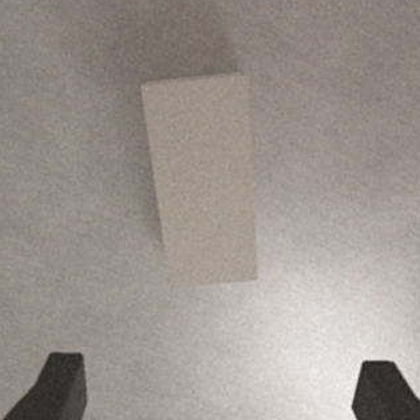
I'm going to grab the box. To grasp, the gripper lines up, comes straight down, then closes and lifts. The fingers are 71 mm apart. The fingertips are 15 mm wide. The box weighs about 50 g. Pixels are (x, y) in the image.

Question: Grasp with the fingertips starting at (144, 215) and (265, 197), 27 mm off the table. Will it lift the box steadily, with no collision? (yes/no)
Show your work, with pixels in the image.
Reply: Way in: clear.
The fingers overlap it by 4 mm from their tips.
Width at the pads: 54 mm
Once gripped, the pads press on it head-on.
Weight: about 50 g
Center of mass: (204, 184), 10 mm horizontally from the middle of where it's gripped
The pads can hold that.
Answer: yes
